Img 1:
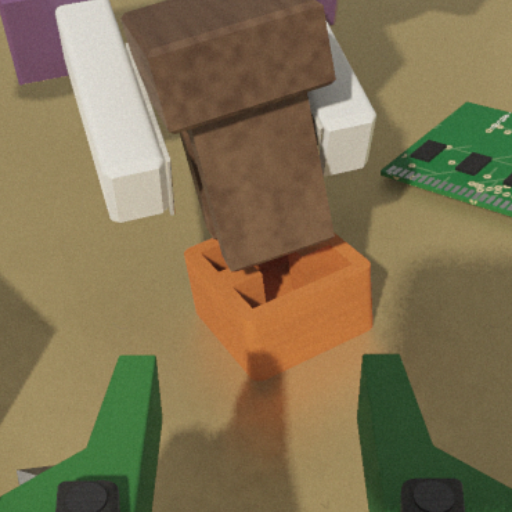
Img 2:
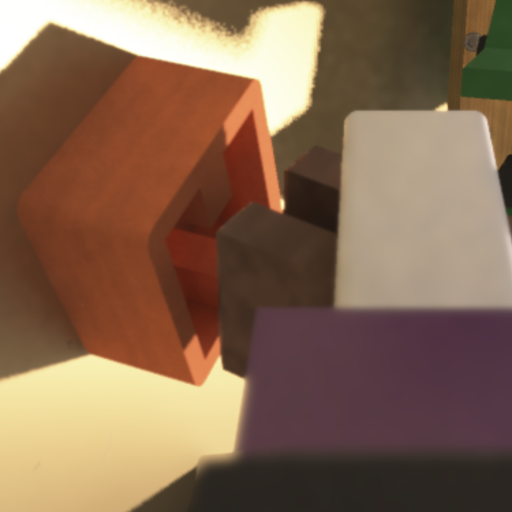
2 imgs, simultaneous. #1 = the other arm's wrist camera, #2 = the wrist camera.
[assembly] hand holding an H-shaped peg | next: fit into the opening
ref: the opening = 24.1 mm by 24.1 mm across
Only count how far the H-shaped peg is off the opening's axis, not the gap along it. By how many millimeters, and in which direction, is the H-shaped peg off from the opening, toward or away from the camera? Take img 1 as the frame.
1 mm away from the camera

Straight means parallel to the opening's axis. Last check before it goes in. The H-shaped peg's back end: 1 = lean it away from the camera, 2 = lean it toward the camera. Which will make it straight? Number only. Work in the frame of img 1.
2

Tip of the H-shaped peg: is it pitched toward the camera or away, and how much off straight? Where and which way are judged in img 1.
Toward, 6°

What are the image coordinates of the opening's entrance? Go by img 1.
(274, 258)

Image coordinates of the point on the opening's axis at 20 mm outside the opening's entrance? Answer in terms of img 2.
(370, 273)

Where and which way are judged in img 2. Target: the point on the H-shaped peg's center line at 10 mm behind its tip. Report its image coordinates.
(328, 281)

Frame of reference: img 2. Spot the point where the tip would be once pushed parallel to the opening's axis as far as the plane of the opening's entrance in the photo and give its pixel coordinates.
(224, 244)

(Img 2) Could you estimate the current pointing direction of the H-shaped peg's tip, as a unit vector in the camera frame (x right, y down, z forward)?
[-0.89, -0.37, 0.26]

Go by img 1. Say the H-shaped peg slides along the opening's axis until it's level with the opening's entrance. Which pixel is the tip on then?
(271, 255)

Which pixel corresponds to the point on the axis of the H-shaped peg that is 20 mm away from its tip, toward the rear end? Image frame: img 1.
(248, 150)

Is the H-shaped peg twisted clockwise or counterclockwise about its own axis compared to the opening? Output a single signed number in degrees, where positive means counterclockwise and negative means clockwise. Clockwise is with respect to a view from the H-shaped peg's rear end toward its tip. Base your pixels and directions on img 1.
-12

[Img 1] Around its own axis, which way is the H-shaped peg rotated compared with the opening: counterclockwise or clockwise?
clockwise

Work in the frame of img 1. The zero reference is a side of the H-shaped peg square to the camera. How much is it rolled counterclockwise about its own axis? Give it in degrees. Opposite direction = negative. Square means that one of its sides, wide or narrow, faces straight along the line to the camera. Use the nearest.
+10

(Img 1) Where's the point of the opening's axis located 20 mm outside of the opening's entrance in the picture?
(264, 178)

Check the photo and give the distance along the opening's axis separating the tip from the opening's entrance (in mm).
5

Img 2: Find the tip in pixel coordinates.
(261, 254)

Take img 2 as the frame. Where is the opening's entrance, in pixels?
(228, 237)

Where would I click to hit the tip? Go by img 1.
(268, 235)
